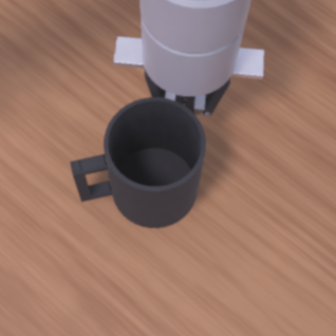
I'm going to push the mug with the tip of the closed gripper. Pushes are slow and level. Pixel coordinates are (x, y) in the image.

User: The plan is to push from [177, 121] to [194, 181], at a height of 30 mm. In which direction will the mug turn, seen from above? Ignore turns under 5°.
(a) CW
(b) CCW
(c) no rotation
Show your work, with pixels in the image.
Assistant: In the image, it goes mostly down.
The center of mass is at [147, 170]. Projected to the push's height, it's at [147, 176].
The push's line passes right of the center of mass.
Pushing down, right of the center of mass, turns it clockwise.
Answer: a
